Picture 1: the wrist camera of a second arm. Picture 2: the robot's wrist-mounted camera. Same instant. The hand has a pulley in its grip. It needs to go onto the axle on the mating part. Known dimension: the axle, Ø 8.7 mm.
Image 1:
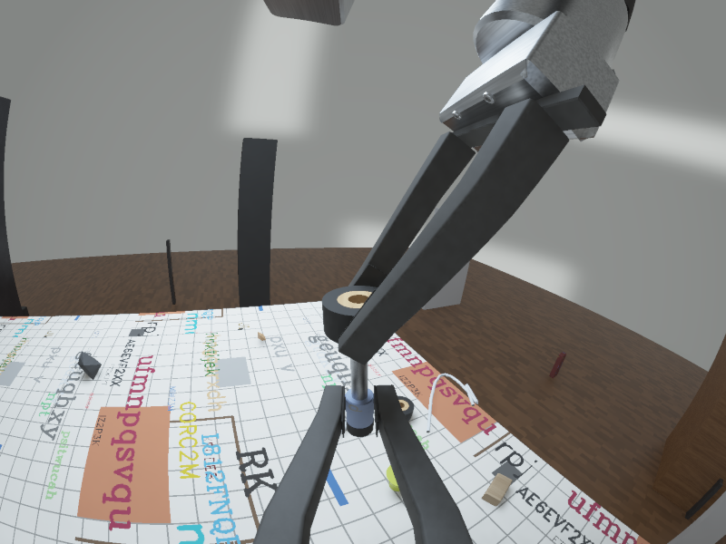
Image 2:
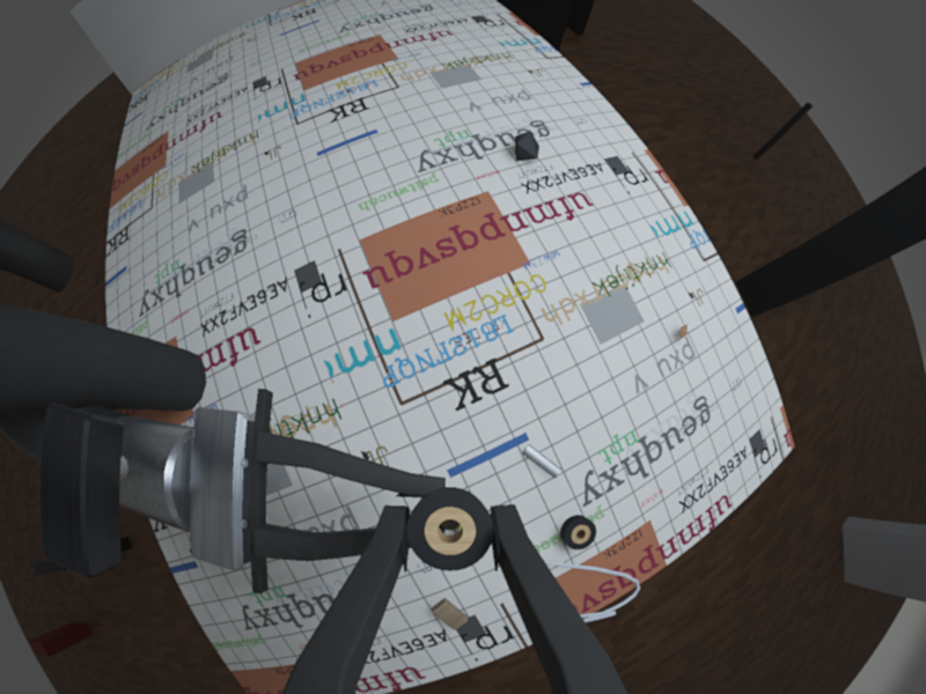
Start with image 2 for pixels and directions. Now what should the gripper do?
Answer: It's lined up and straight, so slide it straight on.
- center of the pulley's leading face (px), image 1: (359, 329)
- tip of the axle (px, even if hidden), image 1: (358, 342)
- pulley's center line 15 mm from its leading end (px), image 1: (358, 299)
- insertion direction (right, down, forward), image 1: [0.00, 0.95, 0.31]
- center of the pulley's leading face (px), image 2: (450, 524)
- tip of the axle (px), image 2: (450, 521)
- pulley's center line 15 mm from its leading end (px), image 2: (450, 531)
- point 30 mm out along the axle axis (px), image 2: (450, 534)
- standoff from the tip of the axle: 7.5 mm
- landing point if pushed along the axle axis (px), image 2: (449, 521)
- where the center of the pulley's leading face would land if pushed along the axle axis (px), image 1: (359, 342)
